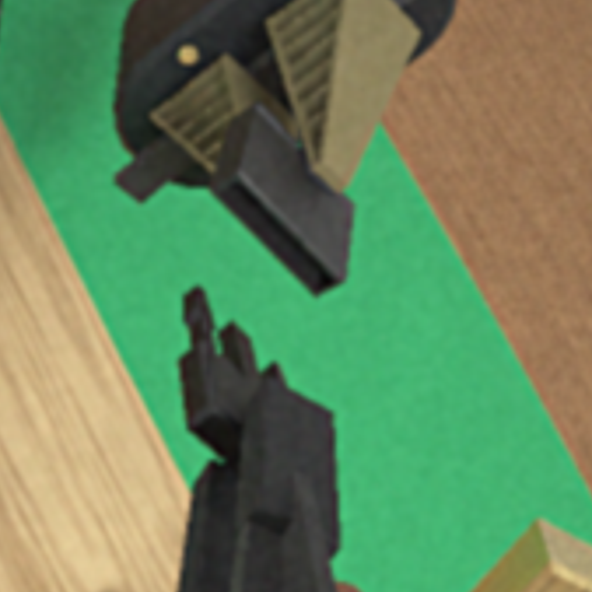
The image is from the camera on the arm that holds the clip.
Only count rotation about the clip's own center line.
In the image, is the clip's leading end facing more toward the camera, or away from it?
Away
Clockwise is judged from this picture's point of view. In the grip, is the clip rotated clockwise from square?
Yes
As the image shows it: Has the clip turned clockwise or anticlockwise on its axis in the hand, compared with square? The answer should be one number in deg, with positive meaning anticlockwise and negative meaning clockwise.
-20.9
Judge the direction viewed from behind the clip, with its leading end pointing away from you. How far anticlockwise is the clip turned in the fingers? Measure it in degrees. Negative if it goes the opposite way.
-20.9
